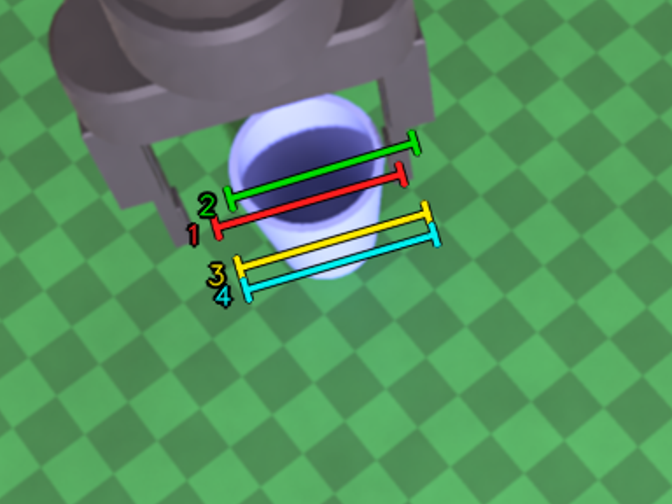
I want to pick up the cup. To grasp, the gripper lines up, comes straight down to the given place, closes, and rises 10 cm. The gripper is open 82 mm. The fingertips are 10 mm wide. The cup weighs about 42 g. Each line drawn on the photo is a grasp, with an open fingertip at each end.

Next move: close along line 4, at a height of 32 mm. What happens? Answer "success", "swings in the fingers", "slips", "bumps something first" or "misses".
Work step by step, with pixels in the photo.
Open fingertips: (246, 290) and (434, 234)
Way in: clear.
The fingers overlap it by 43 mm from their tips.
They meet a corner or a slope.
That's too steep for friction to hold.
Answer: slips
